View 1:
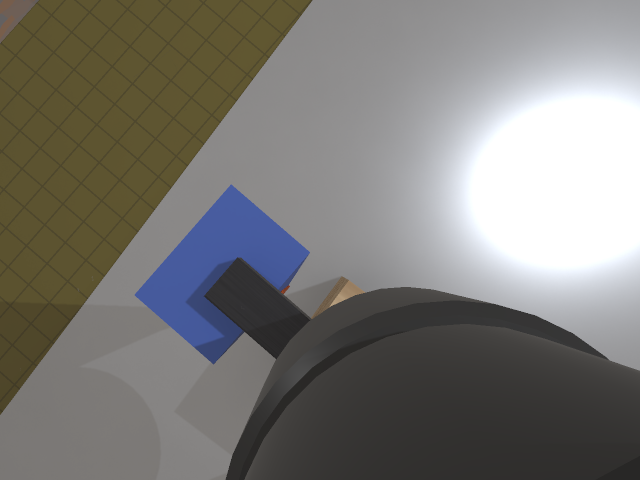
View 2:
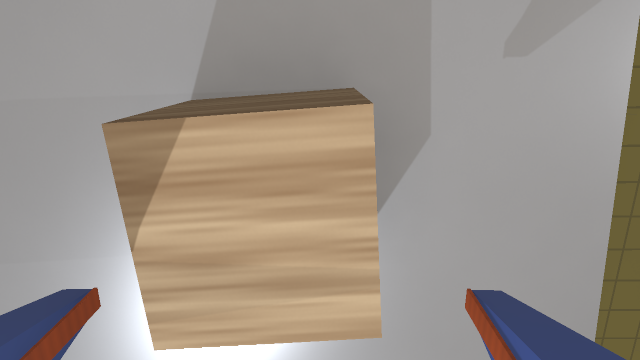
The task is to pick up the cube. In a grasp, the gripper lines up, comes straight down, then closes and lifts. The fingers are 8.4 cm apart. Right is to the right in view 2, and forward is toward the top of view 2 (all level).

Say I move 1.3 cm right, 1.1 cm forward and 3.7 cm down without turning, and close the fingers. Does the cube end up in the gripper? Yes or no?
No

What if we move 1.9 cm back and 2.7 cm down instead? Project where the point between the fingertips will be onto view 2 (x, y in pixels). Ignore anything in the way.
(292, 300)

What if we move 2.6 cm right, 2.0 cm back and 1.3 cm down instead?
(382, 334)

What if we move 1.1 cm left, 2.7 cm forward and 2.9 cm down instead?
(249, 153)

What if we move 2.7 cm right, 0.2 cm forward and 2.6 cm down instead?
(382, 241)

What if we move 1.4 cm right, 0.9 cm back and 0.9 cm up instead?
(344, 358)

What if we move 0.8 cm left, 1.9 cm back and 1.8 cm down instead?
(260, 320)
